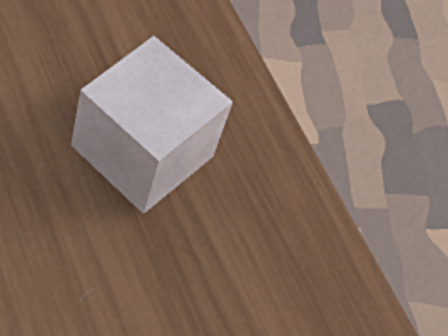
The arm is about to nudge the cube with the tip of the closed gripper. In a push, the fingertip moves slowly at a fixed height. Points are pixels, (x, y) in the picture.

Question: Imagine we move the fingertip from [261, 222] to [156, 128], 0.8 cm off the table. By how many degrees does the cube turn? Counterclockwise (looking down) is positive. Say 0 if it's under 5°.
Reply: 27
